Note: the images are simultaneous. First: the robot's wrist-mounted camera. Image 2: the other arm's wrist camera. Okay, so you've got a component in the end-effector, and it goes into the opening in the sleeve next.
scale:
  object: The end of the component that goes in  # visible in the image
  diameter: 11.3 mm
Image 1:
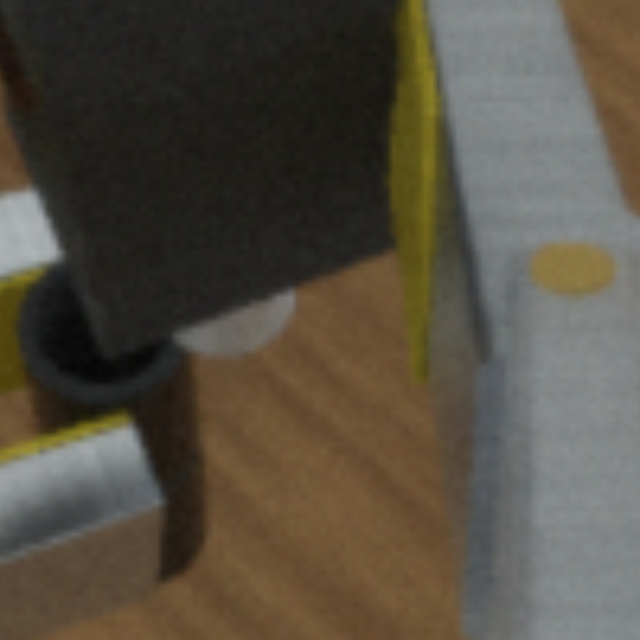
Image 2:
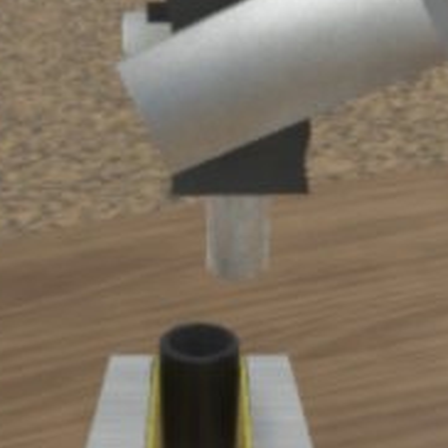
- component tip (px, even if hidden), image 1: (225, 296)
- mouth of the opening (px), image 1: (103, 322)
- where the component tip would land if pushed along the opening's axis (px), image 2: (236, 318)
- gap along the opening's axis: 10.9 mm
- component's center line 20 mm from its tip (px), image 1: (205, 170)
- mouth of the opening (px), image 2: (199, 340)
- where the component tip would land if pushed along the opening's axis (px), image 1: (230, 357)
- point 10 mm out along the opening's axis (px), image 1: (95, 265)

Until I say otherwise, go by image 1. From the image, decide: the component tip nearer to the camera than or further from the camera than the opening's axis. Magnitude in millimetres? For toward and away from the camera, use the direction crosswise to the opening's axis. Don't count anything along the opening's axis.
nearer, 4.5 mm

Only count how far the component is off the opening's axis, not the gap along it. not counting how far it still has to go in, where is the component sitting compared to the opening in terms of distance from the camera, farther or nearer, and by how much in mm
nearer, 4.5 mm
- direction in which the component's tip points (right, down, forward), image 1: [0.12, 0.55, 0.83]
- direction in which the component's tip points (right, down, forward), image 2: [0.01, 0.83, 0.56]

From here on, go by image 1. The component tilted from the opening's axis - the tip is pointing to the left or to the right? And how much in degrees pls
right, 2°
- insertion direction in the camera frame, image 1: [0.08, 0.55, 0.83]
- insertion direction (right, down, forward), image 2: [0.00, 0.85, 0.53]
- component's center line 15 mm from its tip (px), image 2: (237, 190)
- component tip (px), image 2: (237, 265)
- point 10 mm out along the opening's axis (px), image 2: (199, 291)
